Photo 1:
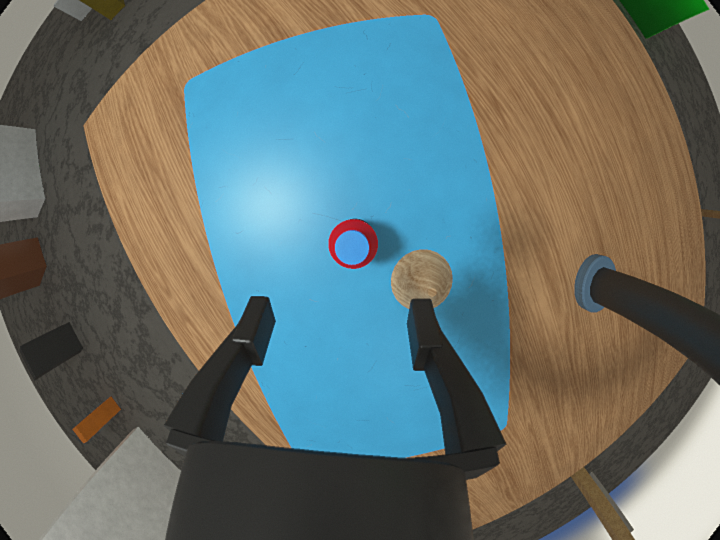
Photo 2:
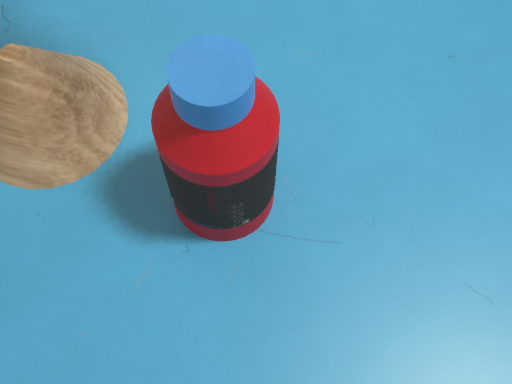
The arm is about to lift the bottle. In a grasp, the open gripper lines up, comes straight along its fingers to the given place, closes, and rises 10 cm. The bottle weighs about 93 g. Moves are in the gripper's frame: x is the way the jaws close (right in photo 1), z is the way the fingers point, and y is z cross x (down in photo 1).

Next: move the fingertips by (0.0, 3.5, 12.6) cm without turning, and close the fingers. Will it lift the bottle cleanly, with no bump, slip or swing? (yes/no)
yes

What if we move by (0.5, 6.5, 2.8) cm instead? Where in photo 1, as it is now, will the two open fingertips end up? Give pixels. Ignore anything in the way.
(310, 349) and (399, 350)

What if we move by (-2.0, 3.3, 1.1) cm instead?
(257, 335) and (362, 339)

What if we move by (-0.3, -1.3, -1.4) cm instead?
(250, 310) and (410, 313)

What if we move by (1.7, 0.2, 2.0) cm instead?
(316, 285) and (436, 285)
